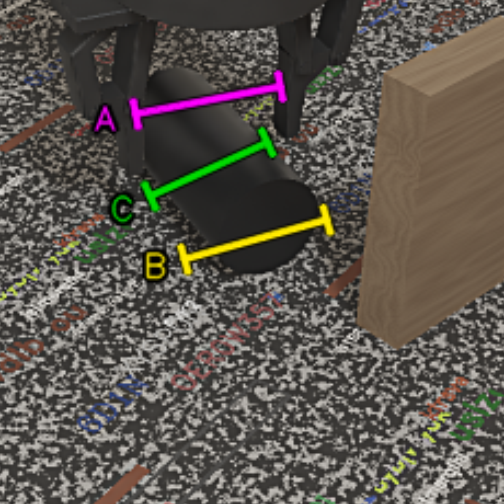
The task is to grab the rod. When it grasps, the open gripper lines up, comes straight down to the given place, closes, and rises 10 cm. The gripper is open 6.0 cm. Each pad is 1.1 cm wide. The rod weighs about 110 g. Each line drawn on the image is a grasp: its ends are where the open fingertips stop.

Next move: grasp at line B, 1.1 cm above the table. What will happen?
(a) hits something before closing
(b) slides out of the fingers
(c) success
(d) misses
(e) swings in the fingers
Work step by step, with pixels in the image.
Open fingertips: [184, 259] and [326, 219]
Way in: clear.
The fingers overlap it by 3.1 cm from their tips.
Width at the pads: 4.0 cm
Once gripped, the pads press on it head-on.
Weight: about 110 g
Center of mass: [214, 167], 3.6 cm horizontally from the middle of where it's gripped
The pads can hold that.
Answer: c
